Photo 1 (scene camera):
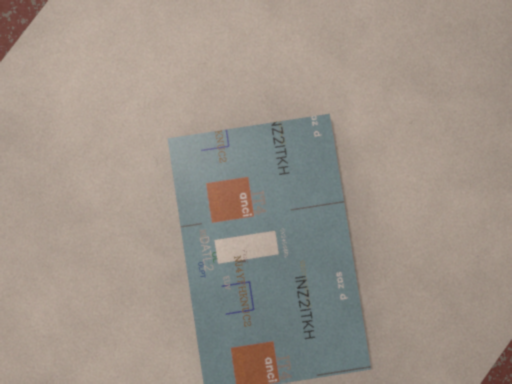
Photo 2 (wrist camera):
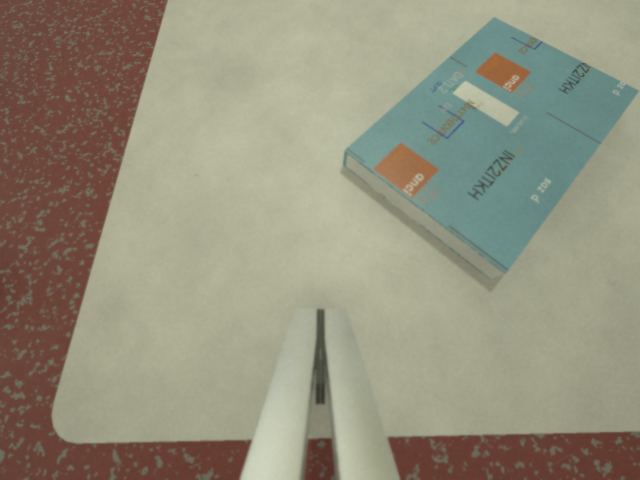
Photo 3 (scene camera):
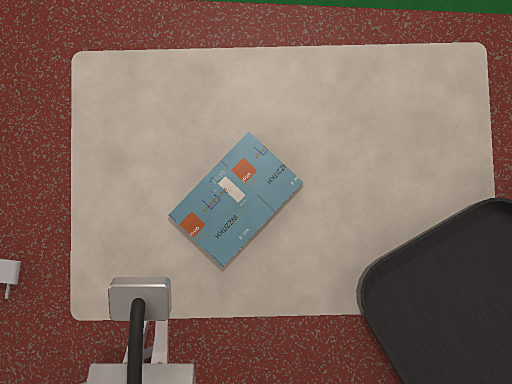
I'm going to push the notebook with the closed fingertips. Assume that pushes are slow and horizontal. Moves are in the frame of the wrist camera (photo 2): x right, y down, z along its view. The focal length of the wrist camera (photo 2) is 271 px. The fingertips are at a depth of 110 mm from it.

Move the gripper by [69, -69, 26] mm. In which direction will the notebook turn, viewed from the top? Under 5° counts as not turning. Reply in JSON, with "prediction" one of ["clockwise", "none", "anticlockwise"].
{"prediction": "none"}
